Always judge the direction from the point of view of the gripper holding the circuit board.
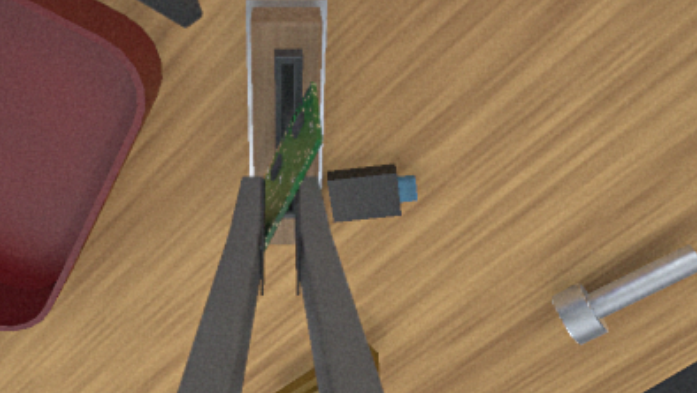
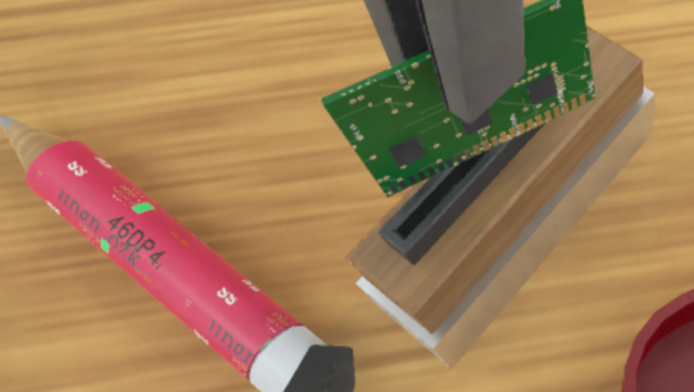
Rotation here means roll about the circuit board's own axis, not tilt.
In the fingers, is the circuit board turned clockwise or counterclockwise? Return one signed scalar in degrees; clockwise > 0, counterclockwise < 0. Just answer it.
24
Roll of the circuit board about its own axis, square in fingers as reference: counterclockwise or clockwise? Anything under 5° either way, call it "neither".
Clockwise
